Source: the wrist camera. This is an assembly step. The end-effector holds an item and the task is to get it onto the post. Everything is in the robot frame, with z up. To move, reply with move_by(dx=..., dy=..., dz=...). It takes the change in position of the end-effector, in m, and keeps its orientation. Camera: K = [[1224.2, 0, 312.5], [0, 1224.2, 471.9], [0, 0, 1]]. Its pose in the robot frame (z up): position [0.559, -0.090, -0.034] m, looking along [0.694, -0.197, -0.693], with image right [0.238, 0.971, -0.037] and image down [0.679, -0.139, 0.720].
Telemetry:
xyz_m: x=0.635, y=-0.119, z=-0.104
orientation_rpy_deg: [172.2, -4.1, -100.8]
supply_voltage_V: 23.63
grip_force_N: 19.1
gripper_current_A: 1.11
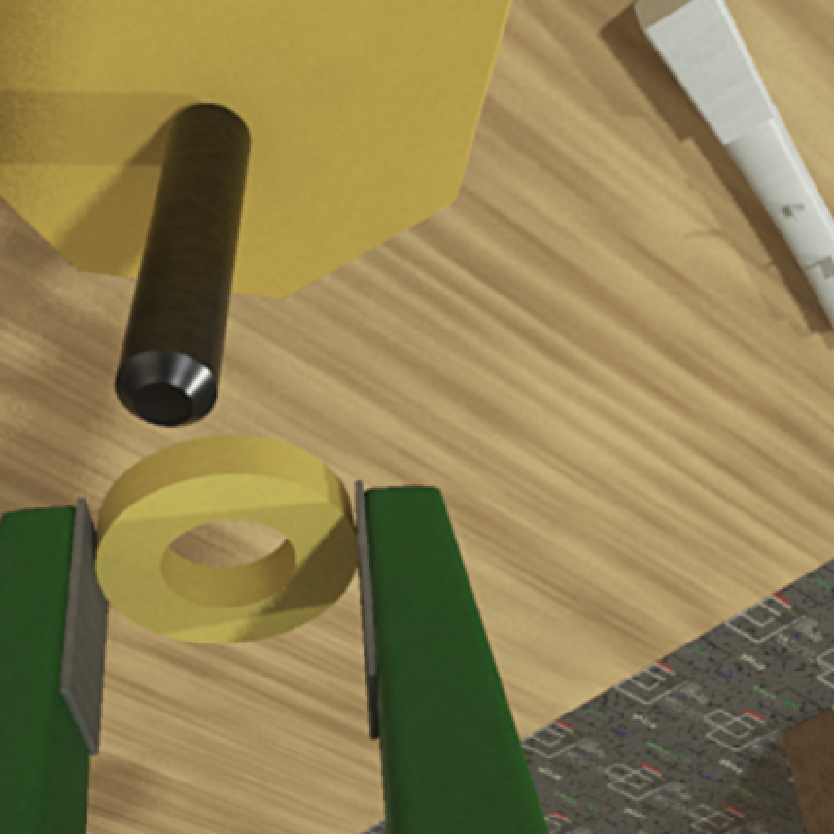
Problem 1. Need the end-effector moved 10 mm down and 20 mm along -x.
move_by(dx=-0.020, dy=0.000, dz=-0.010)
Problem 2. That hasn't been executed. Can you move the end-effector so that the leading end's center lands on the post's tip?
move_by(dx=-0.006, dy=-0.005, dz=-0.010)
